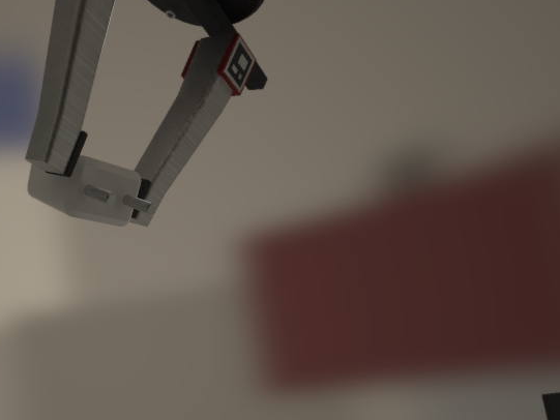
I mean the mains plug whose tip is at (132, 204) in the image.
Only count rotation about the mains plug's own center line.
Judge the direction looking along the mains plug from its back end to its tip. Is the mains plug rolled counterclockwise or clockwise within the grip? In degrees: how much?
clockwise, 15°
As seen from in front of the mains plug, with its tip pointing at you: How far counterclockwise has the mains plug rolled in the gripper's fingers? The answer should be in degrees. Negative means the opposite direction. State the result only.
15
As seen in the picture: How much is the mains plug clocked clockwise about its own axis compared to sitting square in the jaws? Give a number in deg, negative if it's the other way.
-15
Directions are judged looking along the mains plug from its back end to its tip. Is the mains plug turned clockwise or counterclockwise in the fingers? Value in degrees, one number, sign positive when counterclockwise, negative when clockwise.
-15
